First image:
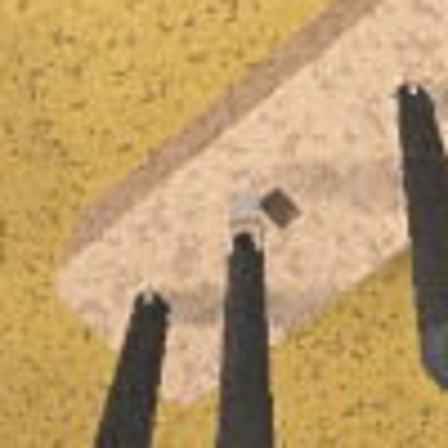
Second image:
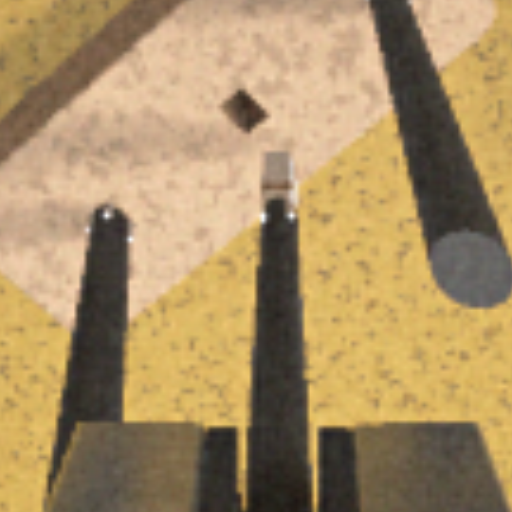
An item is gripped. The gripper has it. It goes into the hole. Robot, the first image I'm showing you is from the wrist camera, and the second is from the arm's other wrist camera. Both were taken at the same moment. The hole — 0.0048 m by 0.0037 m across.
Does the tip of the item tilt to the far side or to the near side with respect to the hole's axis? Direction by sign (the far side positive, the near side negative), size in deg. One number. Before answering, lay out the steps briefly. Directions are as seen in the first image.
If it were straight, the item would be seen about 25° from end-on
It's seen about 26° from end-on
Its back end leans 26 - 25 = 1° to the far side, so its tip points to the near side
Answer: -1
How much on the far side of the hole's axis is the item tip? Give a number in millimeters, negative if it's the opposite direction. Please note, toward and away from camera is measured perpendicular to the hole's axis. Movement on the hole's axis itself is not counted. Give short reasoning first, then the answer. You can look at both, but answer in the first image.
The first image: tip at (245, 206), hole at (278, 208)
The second image: tip at (279, 168), hole at (244, 111)
Let g be the gap along the axis, d the offset away from the first image's camera, and s the offset to the right in the first image
s ≈ -3.9 mm
In the first image it looks -0.1 mm out along the axis: 0.43 g + 0.9 d + 0.03 s = -0.1
In the second image it looks 6.5 mm out along the axis: 0.43 g - 0.9 d - 0.1 s = 6.5
Solving: g = 7.1 mm, d = -3.4 mm
Answer: -3.4
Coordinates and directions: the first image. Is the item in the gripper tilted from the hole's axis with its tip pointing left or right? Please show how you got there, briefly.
Tip at (245, 206)
30 mm back along its center line: (245, 342)
If it were straight, that would be at (231, 338)
The difference has a component of 14.9 px right
At about 10.43 px/mm, that's 14.9 / 10.43 = 1.4 mm
Its back end leans asin(1.4 / 30) = 3° that way, so its tip points left
Answer: left
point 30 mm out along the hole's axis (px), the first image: (271, 334)
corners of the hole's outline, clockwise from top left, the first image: (254, 203), (276, 185), (303, 213), (280, 230)
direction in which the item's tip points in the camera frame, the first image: [-0.01, -0.39, 0.92]
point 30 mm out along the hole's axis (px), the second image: (251, 247)
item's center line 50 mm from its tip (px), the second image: (278, 451)
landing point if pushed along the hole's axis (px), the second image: (276, 139)
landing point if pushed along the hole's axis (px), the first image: (248, 180)
